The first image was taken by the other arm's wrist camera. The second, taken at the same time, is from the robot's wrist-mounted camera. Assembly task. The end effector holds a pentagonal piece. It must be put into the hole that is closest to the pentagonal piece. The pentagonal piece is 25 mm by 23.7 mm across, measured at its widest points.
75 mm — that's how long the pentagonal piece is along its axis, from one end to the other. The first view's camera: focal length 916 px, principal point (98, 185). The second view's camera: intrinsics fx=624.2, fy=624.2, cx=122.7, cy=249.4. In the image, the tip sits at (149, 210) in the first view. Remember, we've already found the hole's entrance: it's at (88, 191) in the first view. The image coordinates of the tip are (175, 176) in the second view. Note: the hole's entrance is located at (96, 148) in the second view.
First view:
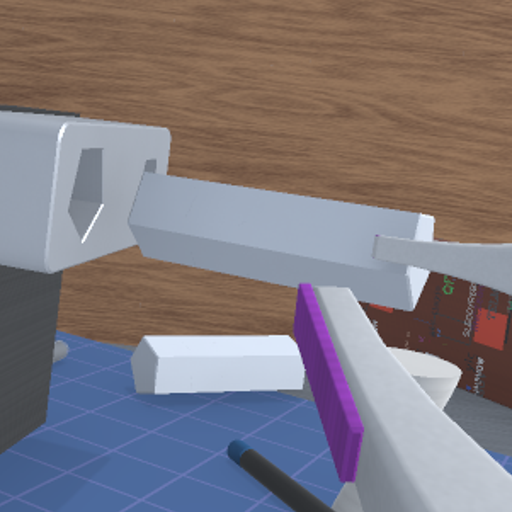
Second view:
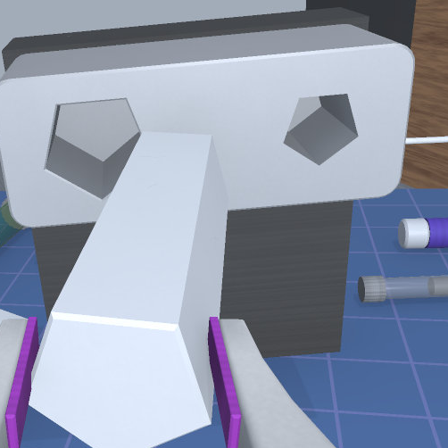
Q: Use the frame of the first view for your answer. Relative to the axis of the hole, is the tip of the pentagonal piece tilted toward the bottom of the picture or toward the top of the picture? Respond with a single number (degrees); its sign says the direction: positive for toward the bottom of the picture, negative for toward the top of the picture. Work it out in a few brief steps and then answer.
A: Tip at (149, 210)
50 mm back along its center line: (320, 240)
If it were straight, that would be at (328, 237)
The difference has a component of 3.7 px toward the bottom of the picture
At about 3.83 px/mm, that's 3.7 / 3.83 = 1.0 mm
Its tail end leans asin(1.0 / 50) = 1° that way, so its tip points toward the top of the picture
Answer: -1
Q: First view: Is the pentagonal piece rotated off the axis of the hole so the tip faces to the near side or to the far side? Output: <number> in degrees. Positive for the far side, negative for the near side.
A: +11
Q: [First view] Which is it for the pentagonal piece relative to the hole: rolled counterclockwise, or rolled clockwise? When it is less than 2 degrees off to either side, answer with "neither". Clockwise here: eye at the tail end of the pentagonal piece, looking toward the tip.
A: Clockwise
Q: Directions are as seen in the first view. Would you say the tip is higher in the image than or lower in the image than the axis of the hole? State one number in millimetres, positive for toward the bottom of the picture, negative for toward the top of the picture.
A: +2.8
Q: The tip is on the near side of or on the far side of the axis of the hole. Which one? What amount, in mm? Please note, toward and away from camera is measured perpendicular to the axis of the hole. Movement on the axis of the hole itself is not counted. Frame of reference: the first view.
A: Far side, 18.5 mm
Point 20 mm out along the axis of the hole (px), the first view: (159, 201)
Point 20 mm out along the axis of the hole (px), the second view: (94, 176)
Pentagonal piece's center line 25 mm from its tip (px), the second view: (162, 222)
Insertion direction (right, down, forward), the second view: [-0.02, -0.45, 0.89]
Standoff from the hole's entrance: 12.2 mm
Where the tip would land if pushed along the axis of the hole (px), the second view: (170, 159)
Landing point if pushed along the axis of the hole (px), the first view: (109, 204)
